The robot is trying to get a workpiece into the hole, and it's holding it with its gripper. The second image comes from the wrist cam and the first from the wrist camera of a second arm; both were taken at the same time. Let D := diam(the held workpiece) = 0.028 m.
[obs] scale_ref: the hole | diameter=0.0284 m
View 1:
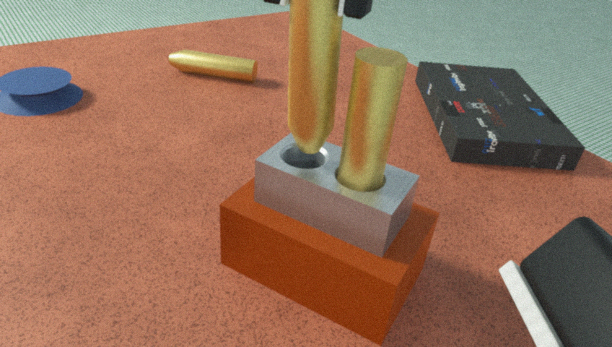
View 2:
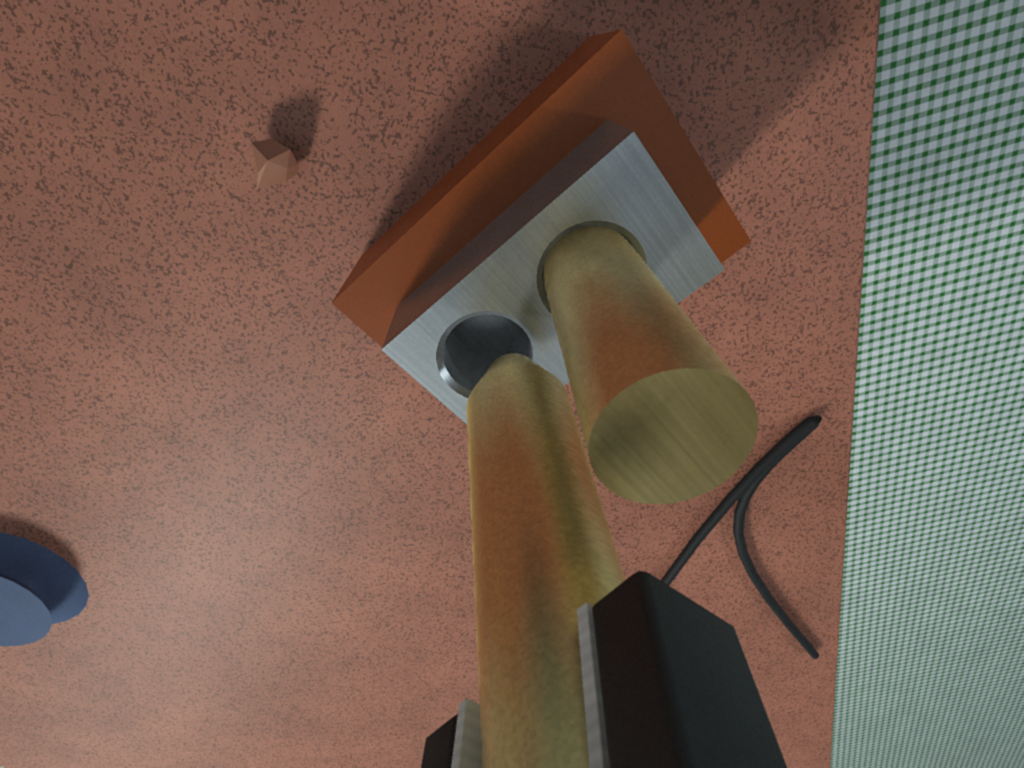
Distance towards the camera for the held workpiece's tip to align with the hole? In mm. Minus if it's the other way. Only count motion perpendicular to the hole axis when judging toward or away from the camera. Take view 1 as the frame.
-6
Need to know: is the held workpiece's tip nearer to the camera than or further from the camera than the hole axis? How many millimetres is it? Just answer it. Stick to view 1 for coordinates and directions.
nearer, 6 mm
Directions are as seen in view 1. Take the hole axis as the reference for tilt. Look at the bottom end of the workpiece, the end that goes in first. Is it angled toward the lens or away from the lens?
away
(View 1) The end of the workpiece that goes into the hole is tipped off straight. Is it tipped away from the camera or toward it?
away
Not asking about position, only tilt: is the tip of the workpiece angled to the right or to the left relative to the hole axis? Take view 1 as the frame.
right
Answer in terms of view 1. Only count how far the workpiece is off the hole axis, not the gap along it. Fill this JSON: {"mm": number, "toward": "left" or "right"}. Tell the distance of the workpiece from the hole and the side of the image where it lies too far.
{"mm": 3, "toward": "right"}
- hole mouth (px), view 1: (304, 155)
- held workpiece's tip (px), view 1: (309, 147)
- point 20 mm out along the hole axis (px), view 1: (306, 128)
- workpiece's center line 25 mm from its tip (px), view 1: (311, 112)
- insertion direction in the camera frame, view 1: [-0.08, 0.82, 0.56]
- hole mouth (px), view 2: (488, 358)
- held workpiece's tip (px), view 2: (512, 373)
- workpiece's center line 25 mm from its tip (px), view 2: (521, 428)
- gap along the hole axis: 10 mm
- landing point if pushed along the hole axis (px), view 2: (510, 357)
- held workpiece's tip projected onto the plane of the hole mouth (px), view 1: (308, 160)
